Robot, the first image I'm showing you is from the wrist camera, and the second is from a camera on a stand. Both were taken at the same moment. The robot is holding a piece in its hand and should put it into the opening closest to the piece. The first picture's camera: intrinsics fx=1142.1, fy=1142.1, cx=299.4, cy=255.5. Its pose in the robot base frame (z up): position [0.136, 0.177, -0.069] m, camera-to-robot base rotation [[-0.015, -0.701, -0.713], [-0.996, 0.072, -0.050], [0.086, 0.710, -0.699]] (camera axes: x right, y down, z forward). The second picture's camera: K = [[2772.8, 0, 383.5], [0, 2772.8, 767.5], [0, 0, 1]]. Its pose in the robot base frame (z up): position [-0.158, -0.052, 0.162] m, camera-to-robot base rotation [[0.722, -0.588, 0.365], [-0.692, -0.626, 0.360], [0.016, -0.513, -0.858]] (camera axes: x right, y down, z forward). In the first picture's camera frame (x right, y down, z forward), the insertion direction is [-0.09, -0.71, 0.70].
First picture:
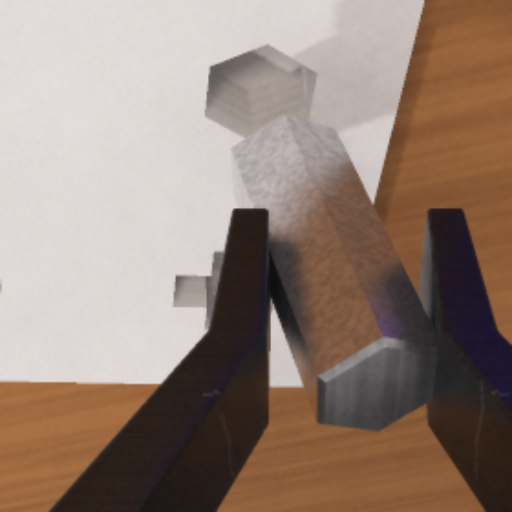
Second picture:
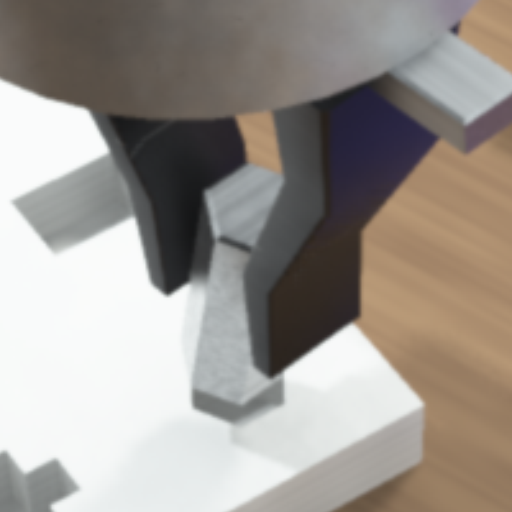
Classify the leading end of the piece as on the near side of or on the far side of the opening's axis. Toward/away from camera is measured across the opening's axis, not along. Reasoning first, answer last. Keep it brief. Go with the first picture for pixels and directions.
The first picture: tip at (282, 159), opening at (260, 95)
The second picture: tip at (230, 360), opening at (237, 384)
Let g be the gap along the axis, d the offset away from the first picture's camera, and s the offset to the right in the first picture
s ≈ 2.2 mm
In the first picture it looks 9.4 mm out along the axis: 0.61 g + 0.79 d - 0.01 s = 9.4
In the second picture it looks 3.8 mm out along the axis: 0.63 g - 0.53 d - 0.57 s = 3.8
Solving: g = 10.9 mm, d = 3.5 mm
Final answer: far side
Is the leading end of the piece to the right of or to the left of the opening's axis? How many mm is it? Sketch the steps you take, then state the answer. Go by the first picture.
Tip at (282, 159), opening at (260, 95)
Gap along the axis ≈ 11.1 mm
Pushed straight in, it lands at (277, 111)
Its miss has a component of 14.9 px right
Scale that way ≈ 6.67 px/mm
Offset = 14.9 / 6.67 = 2.2 mm
Final answer: right, 2.2 mm
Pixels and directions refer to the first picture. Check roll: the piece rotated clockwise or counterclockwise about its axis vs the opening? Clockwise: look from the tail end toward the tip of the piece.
counterclockwise
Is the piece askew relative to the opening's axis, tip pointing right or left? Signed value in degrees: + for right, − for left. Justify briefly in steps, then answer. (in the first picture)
Tip at (282, 159)
30 mm back along its center line: (345, 307)
If it were straight, that would be at (300, 314)
The difference has a component of 45.6 px right
At about 7.93 px/mm, that's 45.6 / 7.93 = 5.8 mm
Its tail end leans asin(5.8 / 30) = 11° that way, so its tip points left
Final answer: -11
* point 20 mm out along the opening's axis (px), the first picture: (269, 184)
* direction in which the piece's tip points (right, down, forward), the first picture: [-0.28, -0.68, 0.68]
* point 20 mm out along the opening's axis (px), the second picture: (233, 306)
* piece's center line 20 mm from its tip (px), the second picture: (243, 294)
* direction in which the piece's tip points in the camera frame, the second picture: [-0.15, 0.39, 0.91]
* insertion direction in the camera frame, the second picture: [-0.02, 0.51, 0.86]
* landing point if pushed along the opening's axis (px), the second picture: (232, 403)
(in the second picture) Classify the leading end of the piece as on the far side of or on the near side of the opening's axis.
near side
